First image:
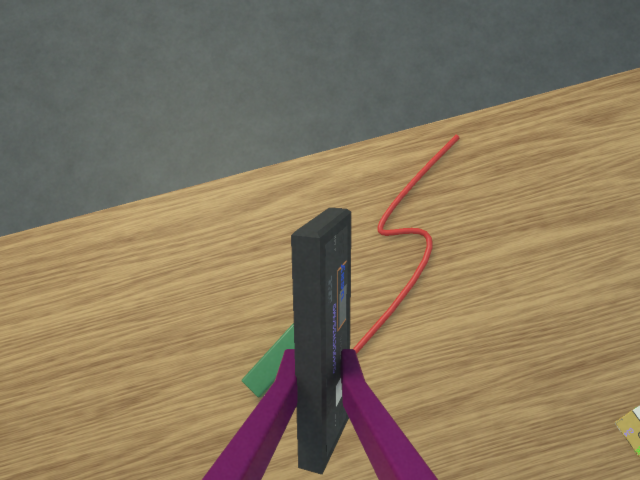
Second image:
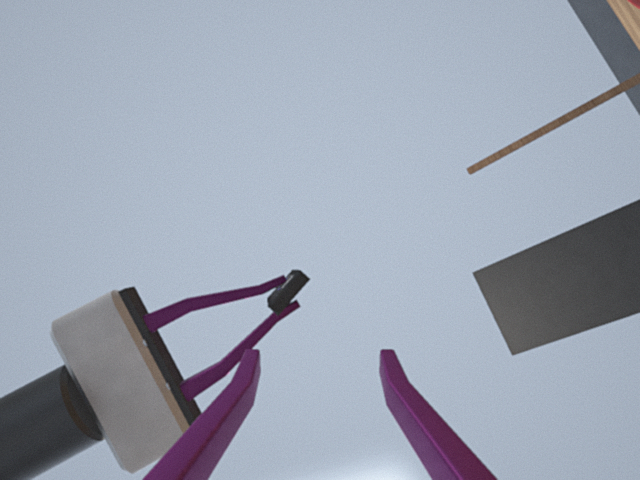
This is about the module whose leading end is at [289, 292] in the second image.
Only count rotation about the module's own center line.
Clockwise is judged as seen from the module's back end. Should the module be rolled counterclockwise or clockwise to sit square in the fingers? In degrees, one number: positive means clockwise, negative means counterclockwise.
-20.5

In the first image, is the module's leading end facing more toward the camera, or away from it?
Away

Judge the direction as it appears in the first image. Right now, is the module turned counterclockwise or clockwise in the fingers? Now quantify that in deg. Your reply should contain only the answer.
Clockwise, 20.5 degrees

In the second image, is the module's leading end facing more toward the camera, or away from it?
Toward
